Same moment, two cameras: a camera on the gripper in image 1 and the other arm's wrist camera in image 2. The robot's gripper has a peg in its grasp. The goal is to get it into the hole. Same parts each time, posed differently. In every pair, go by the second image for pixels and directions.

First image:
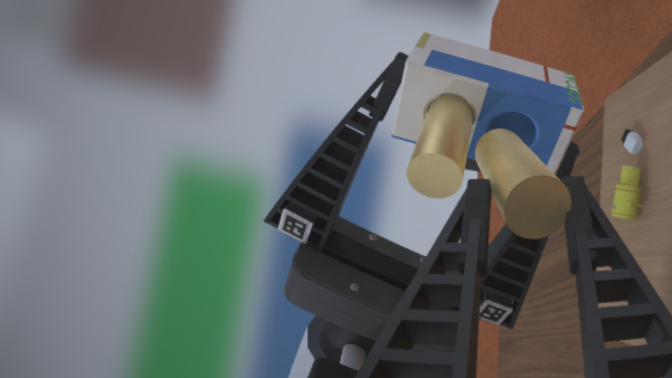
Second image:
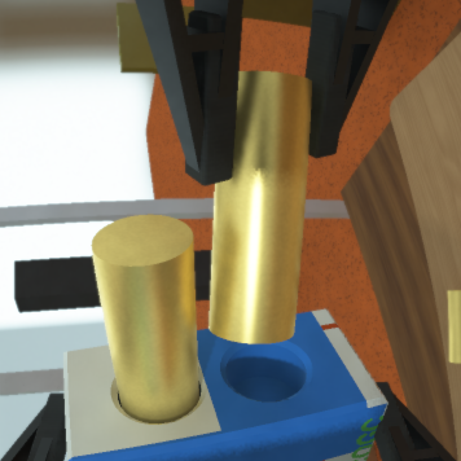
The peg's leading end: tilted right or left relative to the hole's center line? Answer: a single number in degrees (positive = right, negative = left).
0
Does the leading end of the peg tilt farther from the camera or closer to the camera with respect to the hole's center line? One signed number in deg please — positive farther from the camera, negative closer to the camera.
-22
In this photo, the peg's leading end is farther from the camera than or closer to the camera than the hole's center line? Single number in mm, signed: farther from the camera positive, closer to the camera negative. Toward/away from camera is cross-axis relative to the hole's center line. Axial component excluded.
-2.6
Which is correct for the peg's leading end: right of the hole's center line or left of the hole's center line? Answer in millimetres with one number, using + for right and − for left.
-4.1
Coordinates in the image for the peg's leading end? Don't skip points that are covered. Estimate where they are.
(251, 328)
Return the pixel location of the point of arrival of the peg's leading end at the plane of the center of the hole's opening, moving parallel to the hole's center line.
(249, 373)

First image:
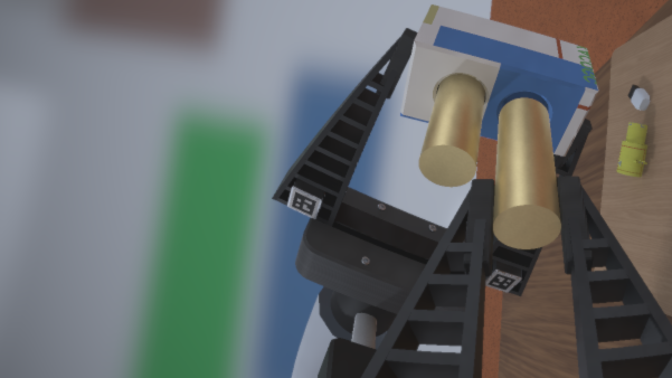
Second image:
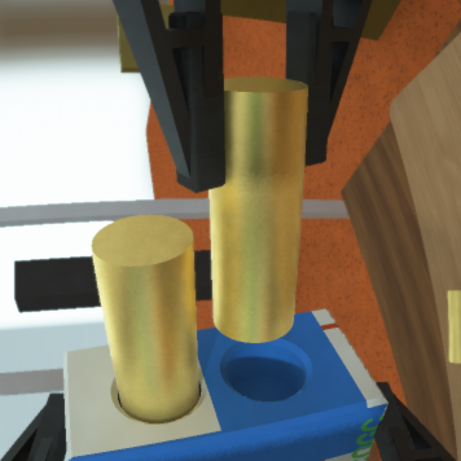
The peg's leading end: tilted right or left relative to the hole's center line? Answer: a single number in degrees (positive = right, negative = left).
2
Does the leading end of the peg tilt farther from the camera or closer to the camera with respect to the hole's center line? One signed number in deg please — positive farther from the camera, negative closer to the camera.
-3
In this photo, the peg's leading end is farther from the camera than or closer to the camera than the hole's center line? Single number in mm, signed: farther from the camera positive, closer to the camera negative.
4.4
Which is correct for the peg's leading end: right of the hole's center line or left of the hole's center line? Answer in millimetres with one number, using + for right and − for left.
-4.0
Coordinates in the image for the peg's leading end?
(253, 317)
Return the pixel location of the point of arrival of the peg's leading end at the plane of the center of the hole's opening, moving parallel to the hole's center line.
(251, 353)

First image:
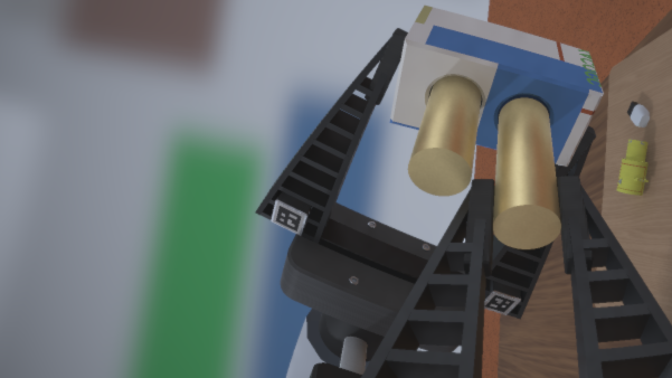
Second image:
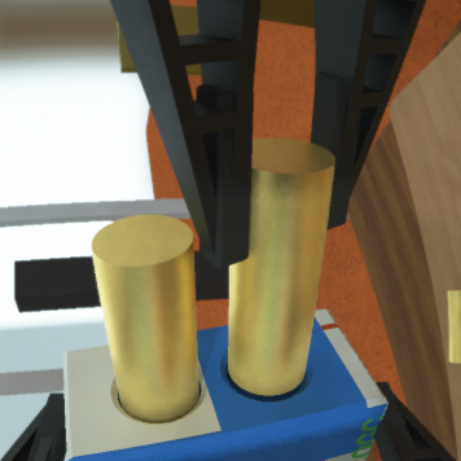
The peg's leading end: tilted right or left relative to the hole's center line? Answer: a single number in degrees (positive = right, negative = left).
0
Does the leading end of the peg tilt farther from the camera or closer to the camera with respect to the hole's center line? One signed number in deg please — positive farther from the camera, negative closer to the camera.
0
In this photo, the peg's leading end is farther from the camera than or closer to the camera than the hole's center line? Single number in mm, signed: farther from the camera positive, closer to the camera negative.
0.0
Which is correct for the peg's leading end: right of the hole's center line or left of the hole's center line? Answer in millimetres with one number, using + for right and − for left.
0.0
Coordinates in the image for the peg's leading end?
(266, 366)
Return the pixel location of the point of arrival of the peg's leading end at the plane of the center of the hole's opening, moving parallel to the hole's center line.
(266, 367)
